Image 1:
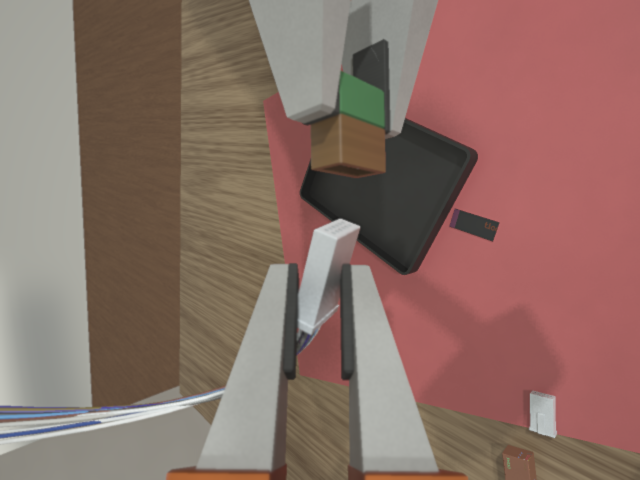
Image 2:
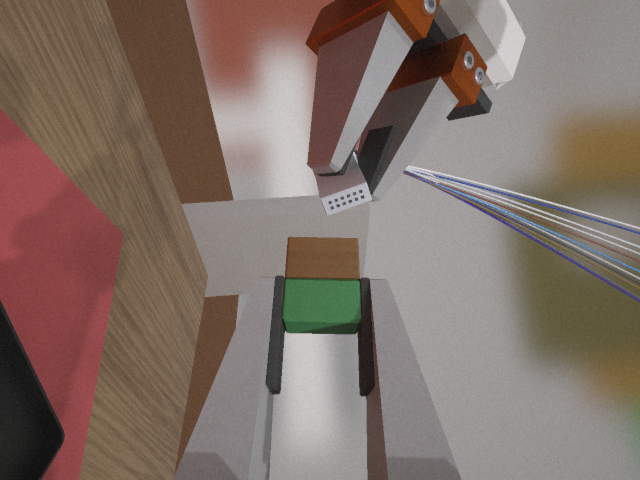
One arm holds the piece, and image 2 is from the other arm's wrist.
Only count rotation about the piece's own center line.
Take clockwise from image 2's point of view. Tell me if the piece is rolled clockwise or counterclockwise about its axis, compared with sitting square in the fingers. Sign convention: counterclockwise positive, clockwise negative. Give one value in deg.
-28.3
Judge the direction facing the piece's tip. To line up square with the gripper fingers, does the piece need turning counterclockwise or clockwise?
Counterclockwise
